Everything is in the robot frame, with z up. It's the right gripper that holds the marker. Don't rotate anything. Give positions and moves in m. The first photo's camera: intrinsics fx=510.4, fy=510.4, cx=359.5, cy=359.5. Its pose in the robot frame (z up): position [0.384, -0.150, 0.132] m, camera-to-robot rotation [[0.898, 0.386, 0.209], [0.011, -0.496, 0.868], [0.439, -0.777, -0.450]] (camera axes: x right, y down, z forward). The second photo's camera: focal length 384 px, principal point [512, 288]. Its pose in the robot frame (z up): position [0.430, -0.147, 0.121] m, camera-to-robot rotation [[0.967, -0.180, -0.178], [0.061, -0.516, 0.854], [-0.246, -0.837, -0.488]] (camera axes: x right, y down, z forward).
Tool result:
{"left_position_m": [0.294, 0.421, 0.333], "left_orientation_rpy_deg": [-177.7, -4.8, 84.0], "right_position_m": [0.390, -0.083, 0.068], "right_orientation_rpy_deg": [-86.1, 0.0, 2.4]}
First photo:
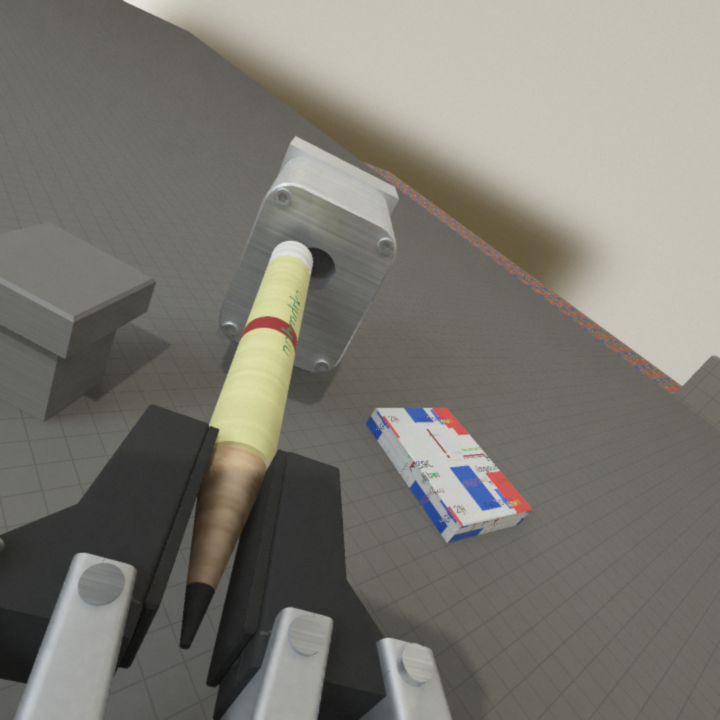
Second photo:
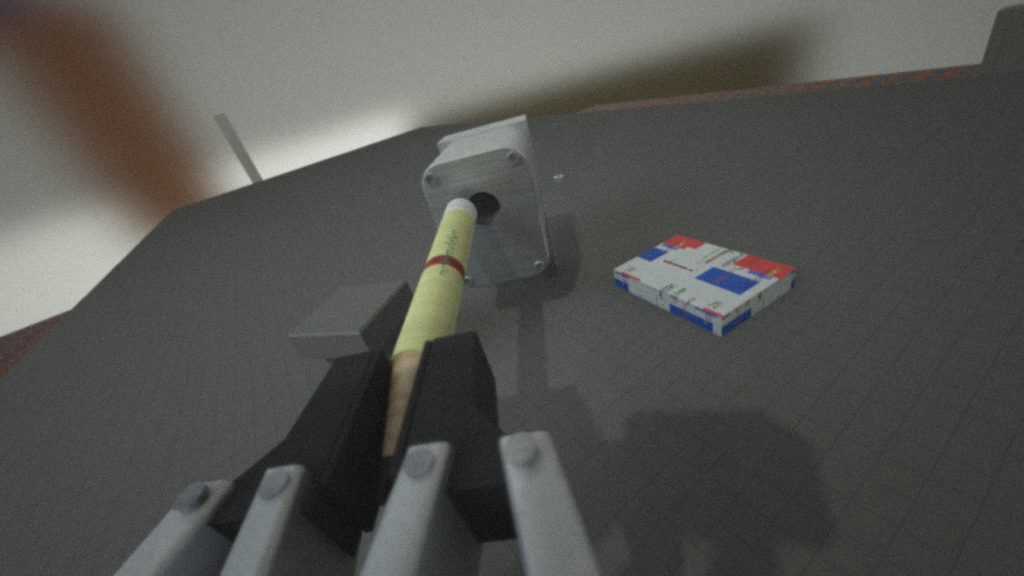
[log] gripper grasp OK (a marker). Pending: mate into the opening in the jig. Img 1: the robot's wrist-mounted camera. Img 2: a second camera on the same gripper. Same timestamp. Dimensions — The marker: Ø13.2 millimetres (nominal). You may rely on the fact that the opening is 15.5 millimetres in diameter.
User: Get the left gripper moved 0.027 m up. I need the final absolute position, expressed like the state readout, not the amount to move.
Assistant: [0.294, 0.421, 0.360]
